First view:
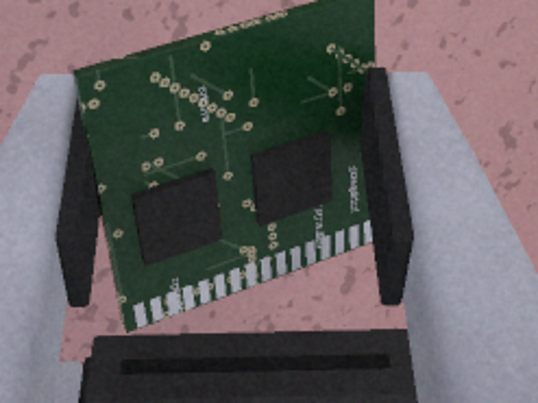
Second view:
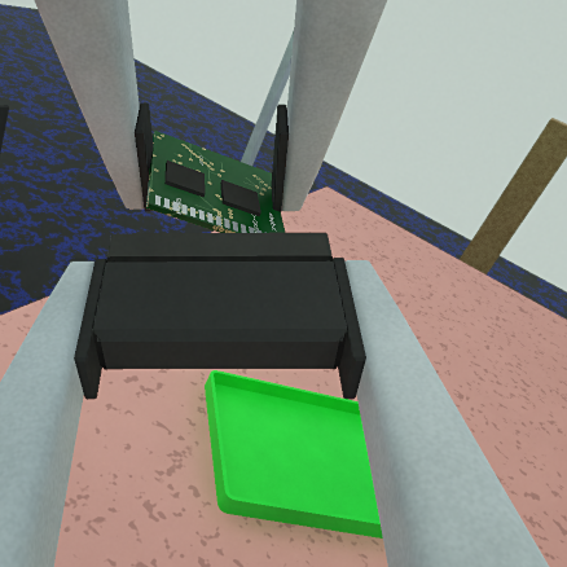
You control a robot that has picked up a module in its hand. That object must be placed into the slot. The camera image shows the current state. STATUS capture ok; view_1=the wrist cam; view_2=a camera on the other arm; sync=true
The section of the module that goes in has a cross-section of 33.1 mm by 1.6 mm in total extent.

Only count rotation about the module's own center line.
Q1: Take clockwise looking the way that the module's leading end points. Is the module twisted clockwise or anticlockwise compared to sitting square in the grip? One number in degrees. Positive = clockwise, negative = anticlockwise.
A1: -23
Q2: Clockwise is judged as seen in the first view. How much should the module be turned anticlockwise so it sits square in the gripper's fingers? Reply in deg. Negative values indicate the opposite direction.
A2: -23
